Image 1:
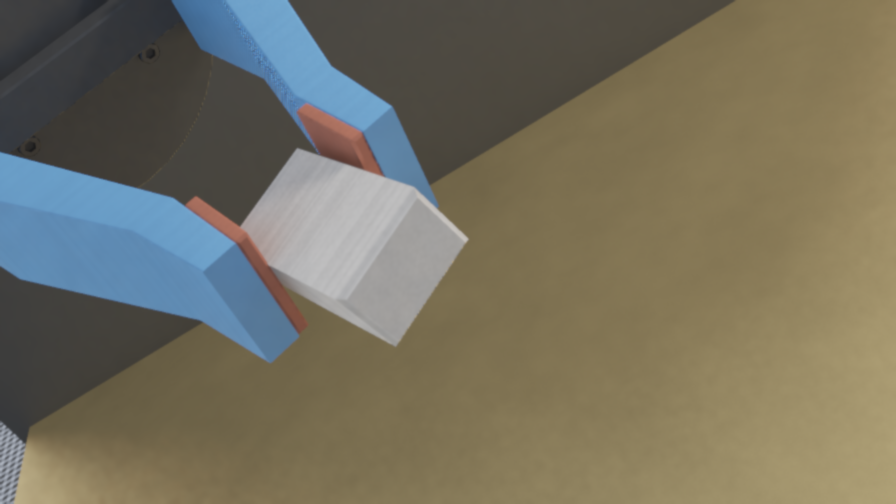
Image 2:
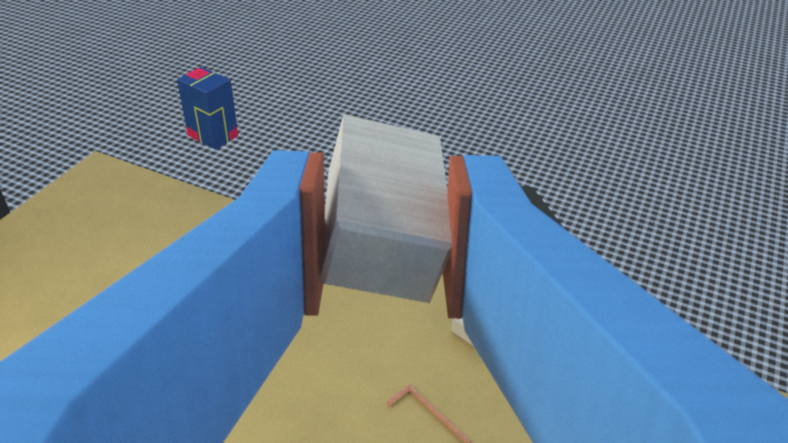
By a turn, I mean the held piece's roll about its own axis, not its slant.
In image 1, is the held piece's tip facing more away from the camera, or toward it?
Toward

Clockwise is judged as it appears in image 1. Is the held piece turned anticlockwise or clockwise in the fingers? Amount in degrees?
Anticlockwise, 13.8°

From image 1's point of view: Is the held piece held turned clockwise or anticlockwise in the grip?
Anticlockwise

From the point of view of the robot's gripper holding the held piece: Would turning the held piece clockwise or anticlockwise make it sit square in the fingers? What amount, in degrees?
Anticlockwise, 13.8°
